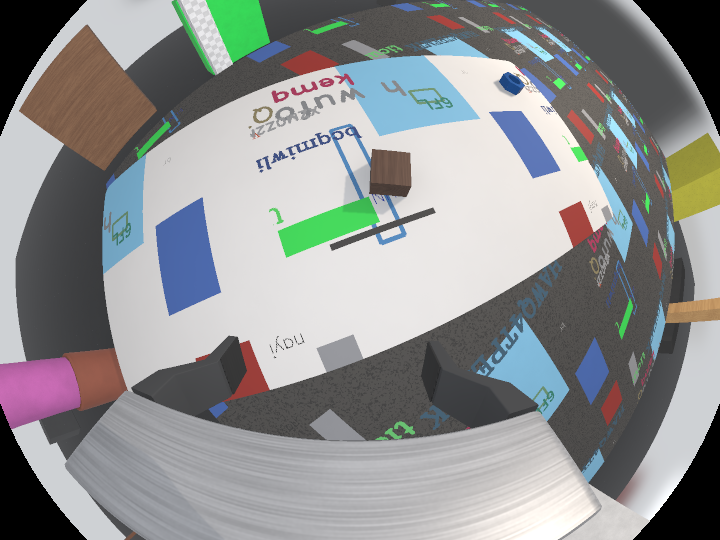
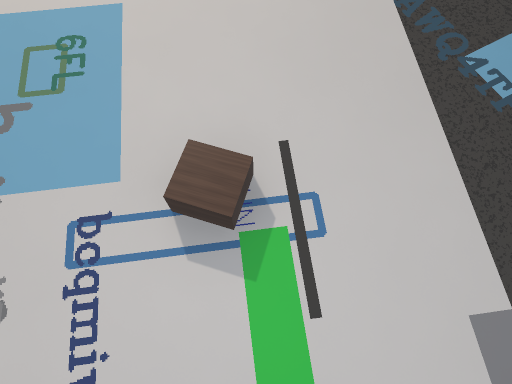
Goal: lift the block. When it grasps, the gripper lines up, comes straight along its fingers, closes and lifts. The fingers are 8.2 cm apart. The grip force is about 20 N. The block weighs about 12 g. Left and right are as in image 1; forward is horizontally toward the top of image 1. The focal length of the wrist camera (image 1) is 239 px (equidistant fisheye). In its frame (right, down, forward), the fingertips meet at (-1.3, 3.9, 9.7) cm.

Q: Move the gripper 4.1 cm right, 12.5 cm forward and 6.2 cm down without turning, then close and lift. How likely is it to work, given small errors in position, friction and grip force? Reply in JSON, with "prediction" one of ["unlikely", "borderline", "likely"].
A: {"prediction": "likely"}
